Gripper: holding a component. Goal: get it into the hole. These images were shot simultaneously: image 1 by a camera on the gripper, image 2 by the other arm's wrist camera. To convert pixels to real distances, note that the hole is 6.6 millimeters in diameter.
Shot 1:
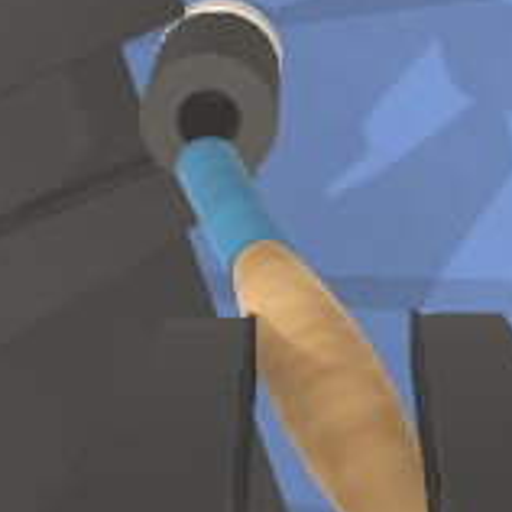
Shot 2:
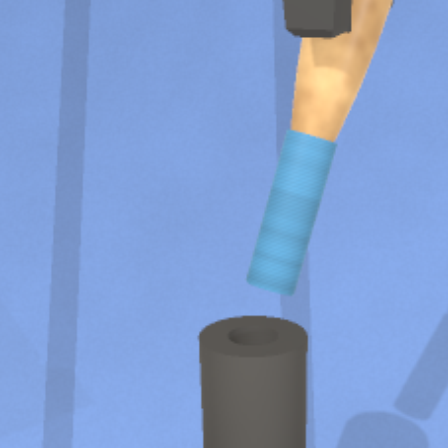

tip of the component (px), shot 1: (206, 164)
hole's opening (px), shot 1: (208, 120)
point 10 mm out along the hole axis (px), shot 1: (202, 153)
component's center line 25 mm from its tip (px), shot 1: (282, 304)
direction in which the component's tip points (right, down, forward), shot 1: [-0.32, -0.56, 0.76]
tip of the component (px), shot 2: (269, 288)
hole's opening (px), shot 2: (253, 335)
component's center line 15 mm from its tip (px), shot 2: (303, 167)
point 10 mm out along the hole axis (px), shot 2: (252, 260)
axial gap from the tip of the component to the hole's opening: 6.6 mm
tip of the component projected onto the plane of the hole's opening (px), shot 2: (270, 337)
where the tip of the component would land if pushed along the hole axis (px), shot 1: (210, 142)
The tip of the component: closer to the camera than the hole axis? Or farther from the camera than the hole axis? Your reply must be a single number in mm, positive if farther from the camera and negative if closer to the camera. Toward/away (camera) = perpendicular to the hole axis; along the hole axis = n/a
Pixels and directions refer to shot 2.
-0.7
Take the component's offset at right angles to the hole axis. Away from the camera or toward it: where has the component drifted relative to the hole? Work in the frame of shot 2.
Toward it
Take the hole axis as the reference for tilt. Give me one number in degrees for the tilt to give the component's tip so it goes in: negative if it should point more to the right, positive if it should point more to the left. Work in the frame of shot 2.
-16°
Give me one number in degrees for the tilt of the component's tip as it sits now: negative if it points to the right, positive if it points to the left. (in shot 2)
+16°
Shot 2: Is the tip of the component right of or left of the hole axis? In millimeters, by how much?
2.1 mm right
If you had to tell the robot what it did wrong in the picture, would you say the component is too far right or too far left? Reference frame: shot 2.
I'd say it's too far right.
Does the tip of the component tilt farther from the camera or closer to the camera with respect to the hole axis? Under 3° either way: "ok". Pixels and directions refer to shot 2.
closer
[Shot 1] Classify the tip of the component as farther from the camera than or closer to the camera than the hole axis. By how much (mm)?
2.2 mm farther
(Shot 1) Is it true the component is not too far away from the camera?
No
